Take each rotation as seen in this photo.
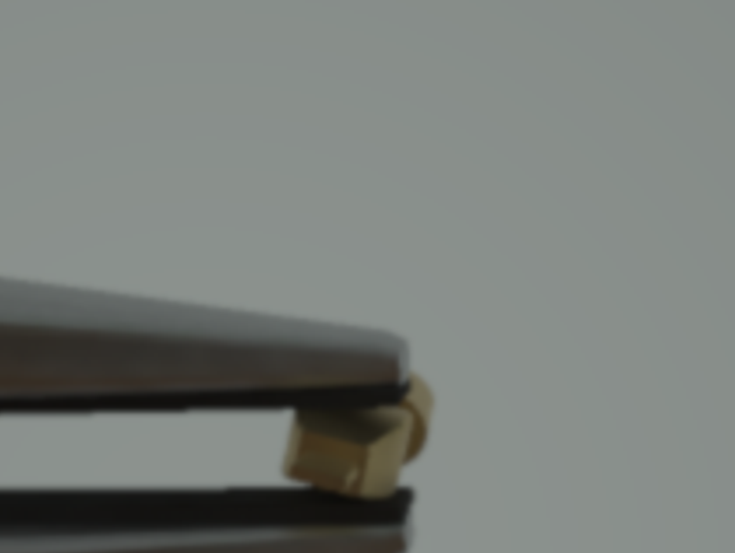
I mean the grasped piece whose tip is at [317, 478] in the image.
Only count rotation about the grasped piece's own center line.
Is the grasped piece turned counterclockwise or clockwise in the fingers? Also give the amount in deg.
15° clockwise

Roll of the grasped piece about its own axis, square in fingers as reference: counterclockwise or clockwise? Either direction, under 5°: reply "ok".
clockwise
